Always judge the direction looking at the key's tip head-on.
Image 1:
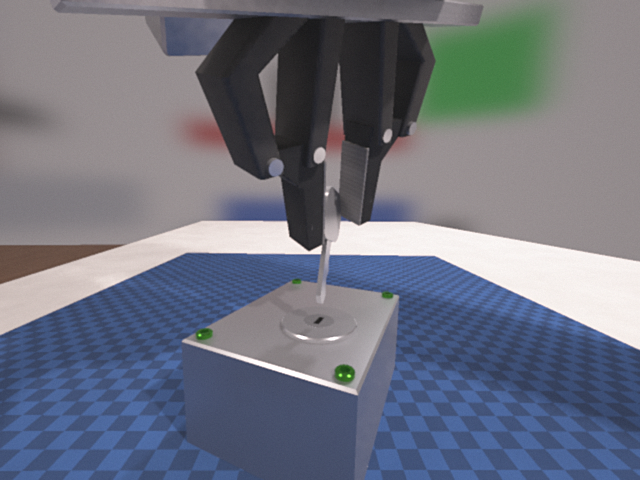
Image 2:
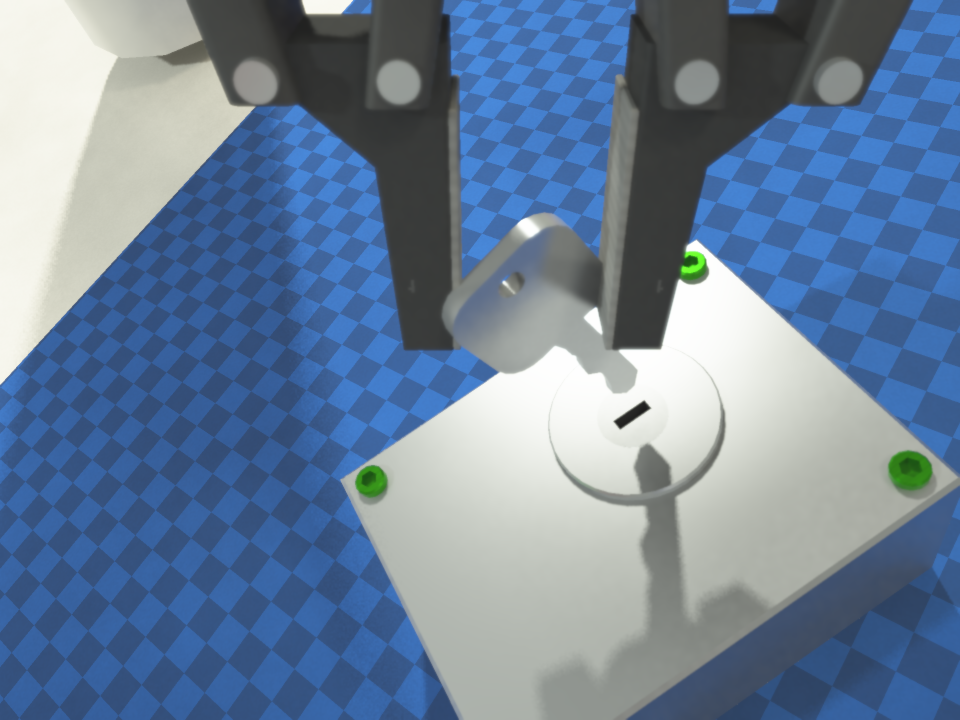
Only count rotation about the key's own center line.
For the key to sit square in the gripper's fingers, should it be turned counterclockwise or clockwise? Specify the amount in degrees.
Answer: counterclockwise, 35.2 deg
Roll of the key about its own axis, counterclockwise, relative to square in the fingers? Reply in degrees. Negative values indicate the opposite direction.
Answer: -35.2
